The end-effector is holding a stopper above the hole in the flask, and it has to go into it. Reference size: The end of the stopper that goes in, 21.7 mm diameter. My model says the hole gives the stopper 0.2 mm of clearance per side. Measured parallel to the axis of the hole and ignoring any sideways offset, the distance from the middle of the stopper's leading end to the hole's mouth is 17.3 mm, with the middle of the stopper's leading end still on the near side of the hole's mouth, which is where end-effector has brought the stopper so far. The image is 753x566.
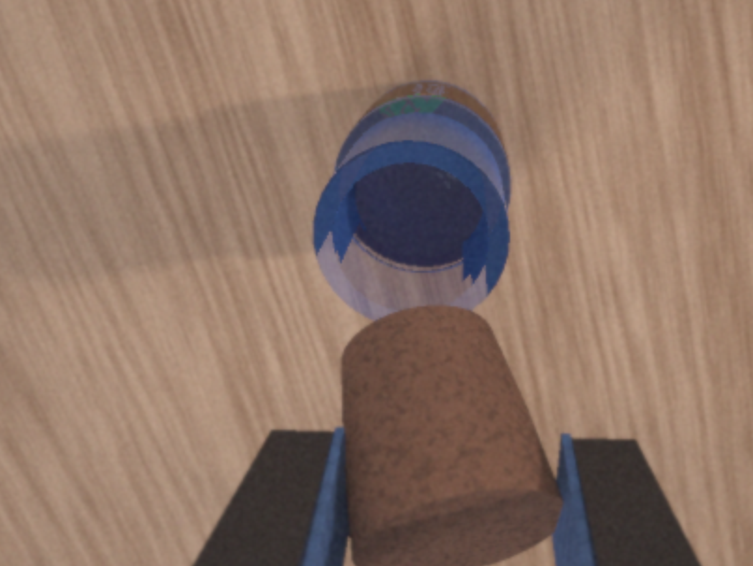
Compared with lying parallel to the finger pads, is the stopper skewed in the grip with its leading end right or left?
Left
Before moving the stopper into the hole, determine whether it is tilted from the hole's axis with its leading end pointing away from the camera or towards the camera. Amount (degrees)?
Towards, 28 deg
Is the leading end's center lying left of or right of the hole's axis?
Right
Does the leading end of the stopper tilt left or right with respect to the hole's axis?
Left
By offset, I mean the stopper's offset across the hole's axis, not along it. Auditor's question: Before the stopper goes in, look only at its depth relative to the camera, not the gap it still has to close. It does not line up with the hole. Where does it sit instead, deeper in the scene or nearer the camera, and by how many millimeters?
Deeper in the scene, 8.5 mm
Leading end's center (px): [418, 353]
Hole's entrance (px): [410, 240]
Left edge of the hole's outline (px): [333, 227]
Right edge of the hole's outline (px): [487, 253]
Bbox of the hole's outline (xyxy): [333, 162, 488, 311]
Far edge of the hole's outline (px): [399, 310]
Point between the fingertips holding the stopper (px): [451, 478]
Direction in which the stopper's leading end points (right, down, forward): [-0.20, -0.77, 0.61]
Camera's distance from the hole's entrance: 10.6 cm
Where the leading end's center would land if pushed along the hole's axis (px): [425, 299]
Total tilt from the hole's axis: 33 deg
